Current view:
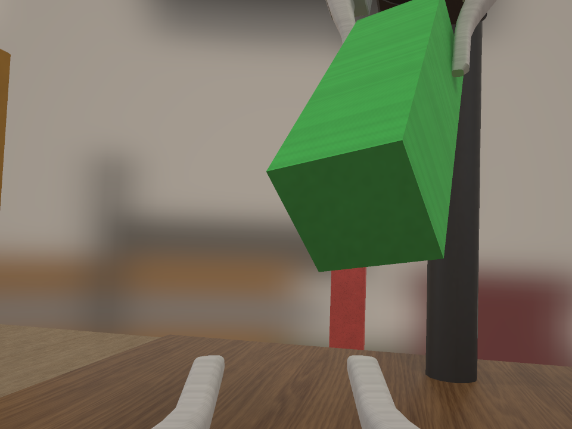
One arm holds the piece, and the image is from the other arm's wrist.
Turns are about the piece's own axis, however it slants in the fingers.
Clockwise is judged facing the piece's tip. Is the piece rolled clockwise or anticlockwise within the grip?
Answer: Anticlockwise
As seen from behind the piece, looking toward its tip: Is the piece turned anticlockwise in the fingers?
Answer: No
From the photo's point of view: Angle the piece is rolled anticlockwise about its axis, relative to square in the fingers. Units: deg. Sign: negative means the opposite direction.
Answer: 12
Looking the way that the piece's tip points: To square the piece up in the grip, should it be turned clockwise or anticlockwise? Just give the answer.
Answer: Anticlockwise
